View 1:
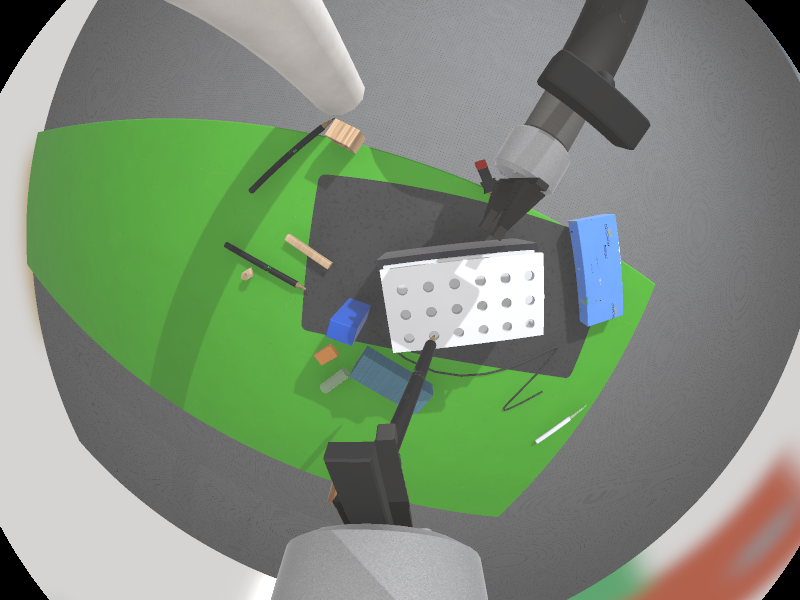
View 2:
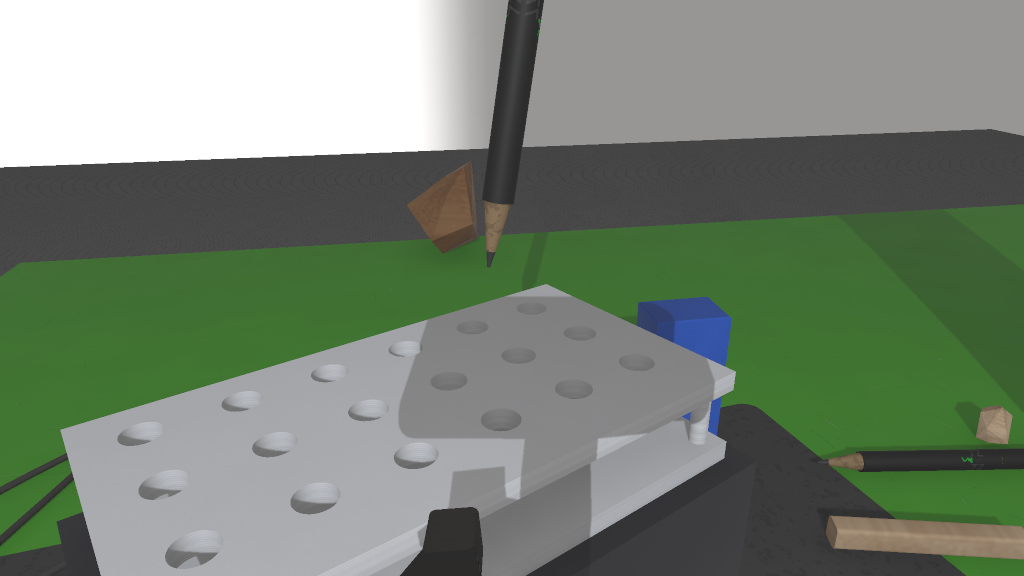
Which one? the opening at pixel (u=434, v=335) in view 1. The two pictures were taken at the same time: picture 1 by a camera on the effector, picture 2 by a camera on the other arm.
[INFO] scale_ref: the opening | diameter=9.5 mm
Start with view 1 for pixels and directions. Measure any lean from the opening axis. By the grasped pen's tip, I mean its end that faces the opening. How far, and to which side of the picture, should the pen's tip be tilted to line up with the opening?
11° to the left
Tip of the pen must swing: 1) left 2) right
1
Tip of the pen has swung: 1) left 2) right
2
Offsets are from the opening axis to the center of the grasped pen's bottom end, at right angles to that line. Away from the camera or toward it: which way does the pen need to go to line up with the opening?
away
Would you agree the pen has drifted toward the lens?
Yes
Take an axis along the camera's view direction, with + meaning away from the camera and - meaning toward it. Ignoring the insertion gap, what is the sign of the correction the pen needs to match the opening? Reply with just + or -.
+
